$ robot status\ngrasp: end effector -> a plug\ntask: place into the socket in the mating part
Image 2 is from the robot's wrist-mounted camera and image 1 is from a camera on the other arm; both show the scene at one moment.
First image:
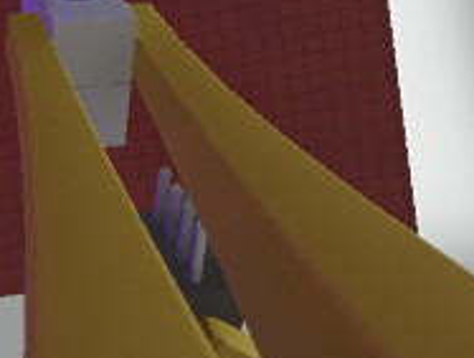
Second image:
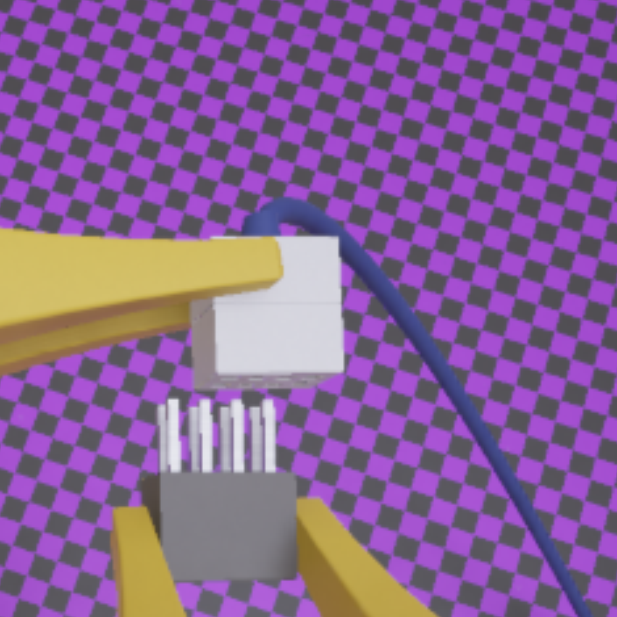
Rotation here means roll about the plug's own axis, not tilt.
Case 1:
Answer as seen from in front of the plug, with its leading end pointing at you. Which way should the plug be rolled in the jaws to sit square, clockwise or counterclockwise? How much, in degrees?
5° clockwise
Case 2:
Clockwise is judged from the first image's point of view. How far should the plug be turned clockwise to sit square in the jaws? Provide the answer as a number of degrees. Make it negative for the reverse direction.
5
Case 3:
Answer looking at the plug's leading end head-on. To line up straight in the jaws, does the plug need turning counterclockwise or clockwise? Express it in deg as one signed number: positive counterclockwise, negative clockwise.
-5
